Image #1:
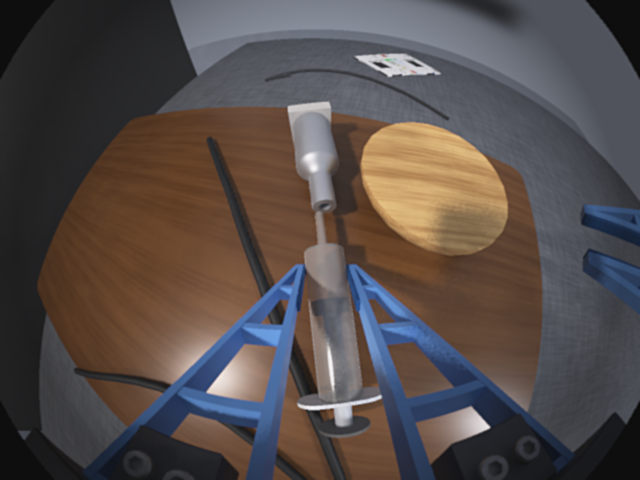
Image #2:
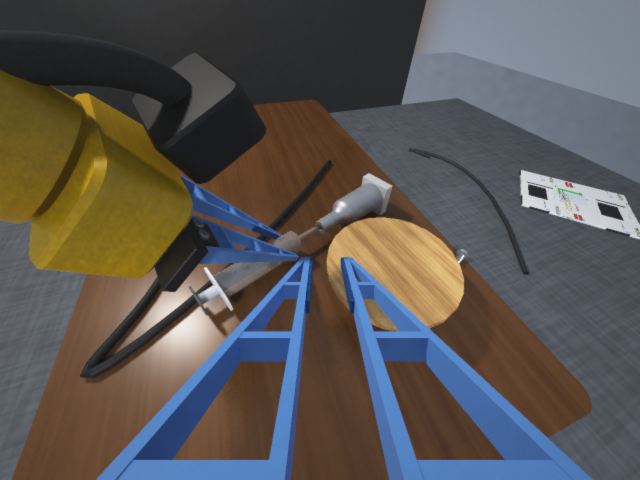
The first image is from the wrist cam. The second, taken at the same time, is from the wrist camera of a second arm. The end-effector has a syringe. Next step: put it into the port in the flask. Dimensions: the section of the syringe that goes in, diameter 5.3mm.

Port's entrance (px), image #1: (324, 206)
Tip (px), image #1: (319, 213)
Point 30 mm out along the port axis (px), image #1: (332, 257)
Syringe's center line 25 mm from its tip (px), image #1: (324, 255)
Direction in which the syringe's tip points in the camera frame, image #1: [-0.11, -0.90, 0.42]
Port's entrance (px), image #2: (319, 227)
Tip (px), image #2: (315, 228)
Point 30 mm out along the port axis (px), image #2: (294, 244)
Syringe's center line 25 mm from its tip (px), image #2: (293, 242)
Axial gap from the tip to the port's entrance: 2.7 mm
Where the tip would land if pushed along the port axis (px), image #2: (317, 227)
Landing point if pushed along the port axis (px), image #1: (318, 209)
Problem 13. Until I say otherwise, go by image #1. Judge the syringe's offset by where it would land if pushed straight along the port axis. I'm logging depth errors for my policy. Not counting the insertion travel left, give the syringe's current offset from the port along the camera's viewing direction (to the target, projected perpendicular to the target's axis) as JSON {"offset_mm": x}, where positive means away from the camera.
{"offset_mm": 1.9}
